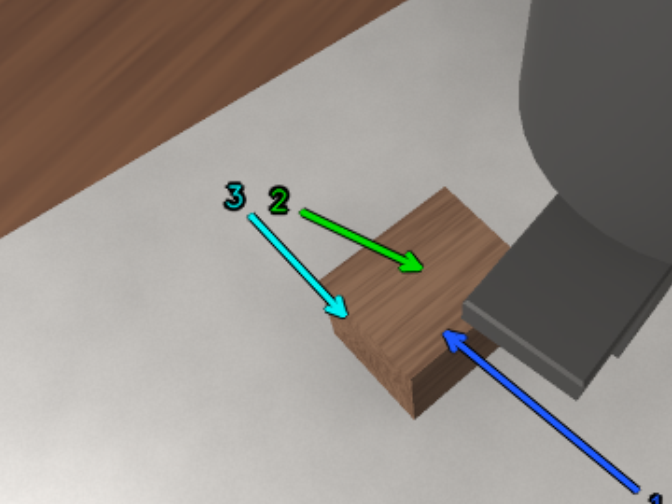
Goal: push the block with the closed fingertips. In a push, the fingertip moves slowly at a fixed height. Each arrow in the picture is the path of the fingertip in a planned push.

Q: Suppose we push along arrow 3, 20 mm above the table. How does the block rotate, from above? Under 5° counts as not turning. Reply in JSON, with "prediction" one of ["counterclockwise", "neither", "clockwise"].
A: {"prediction": "counterclockwise"}
